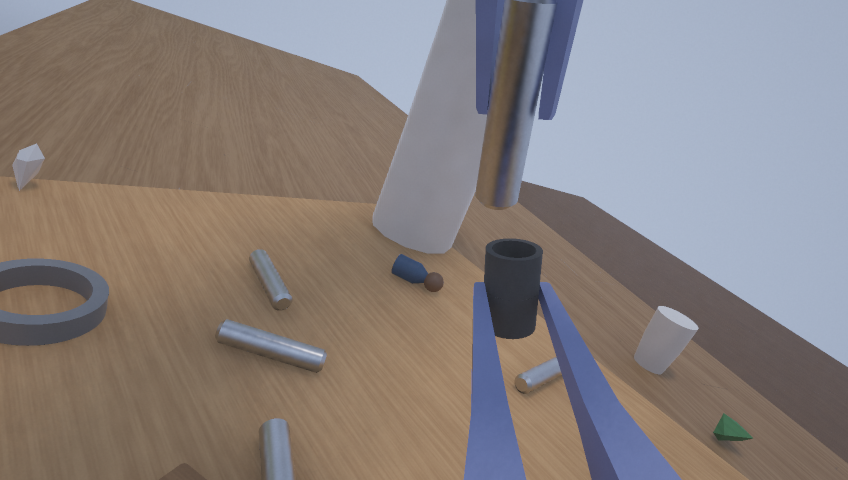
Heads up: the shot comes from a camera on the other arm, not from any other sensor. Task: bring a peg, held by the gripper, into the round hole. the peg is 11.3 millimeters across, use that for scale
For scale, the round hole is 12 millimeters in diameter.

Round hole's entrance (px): (514, 248)
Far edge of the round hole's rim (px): (514, 240)
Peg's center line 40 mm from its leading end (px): (522, 46)
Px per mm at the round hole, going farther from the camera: 1.4
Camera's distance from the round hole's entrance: 13.9 cm
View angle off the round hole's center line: 67°
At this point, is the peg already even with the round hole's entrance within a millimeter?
No
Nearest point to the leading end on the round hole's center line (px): (517, 205)
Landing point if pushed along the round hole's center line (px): (492, 246)
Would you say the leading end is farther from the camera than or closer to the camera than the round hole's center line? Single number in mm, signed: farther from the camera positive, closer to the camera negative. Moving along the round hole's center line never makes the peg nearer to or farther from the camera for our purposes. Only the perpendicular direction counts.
1
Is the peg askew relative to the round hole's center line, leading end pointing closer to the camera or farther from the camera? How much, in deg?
Farther, 9°
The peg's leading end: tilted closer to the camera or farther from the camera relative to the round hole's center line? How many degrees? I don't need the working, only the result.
Farther, 9°
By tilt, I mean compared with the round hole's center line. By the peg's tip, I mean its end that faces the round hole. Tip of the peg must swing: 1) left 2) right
2
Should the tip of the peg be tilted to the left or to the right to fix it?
The tip should be tilted to the right.
